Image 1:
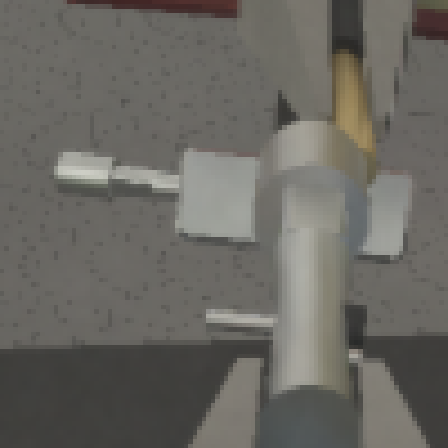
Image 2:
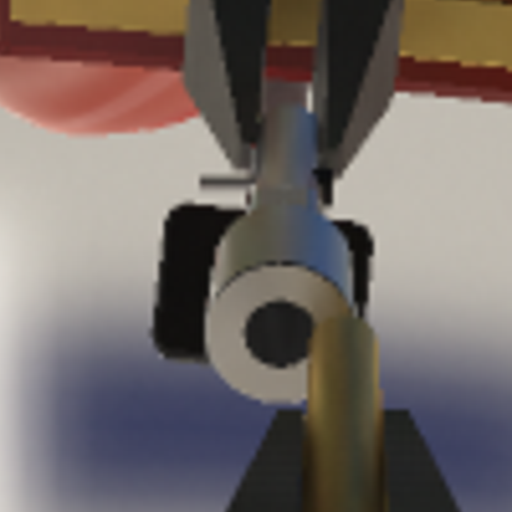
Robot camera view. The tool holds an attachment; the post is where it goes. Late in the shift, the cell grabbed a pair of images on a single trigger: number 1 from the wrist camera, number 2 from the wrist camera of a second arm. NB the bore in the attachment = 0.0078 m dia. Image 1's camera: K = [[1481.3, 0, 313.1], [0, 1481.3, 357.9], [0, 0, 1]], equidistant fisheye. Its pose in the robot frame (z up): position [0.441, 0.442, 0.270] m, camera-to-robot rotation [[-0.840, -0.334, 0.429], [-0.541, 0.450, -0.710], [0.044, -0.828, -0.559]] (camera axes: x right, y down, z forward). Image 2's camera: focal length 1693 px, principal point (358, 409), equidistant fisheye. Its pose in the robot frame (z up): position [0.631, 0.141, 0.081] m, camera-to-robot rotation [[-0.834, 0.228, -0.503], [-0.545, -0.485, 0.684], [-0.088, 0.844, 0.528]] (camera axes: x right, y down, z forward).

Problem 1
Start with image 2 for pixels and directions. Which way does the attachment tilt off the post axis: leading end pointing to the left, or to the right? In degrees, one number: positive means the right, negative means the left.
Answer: 1
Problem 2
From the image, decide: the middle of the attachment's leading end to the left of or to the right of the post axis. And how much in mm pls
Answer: left, 7 mm
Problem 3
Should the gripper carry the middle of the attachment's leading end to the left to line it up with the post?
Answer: no
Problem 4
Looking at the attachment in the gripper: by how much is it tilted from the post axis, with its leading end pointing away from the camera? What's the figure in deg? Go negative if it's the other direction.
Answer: -2
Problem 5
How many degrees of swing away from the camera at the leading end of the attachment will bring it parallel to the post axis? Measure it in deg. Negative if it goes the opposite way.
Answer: 2
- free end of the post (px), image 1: (354, 169)
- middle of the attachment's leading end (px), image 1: (311, 171)
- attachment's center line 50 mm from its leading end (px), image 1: (310, 304)
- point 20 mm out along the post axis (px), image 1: (360, 218)
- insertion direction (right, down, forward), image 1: [-0.02, -0.47, 0.88]
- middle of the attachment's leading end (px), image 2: (280, 334)
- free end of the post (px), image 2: (343, 346)
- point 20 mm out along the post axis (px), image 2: (344, 276)
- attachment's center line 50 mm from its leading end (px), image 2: (286, 198)
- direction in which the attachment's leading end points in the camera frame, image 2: [0.03, 0.41, -0.91]
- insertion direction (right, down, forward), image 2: [0.01, 0.44, -0.90]
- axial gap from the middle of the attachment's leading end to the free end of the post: 4 mm
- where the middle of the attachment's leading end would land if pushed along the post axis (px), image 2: (278, 350)
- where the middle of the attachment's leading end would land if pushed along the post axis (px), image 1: (311, 161)
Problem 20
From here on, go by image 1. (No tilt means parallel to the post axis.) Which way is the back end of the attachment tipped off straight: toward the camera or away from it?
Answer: The back end is tipped toward the camera.
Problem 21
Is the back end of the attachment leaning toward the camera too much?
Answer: Yes
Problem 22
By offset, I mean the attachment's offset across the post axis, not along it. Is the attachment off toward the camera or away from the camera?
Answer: toward the camera
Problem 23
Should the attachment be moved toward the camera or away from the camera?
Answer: away from the camera
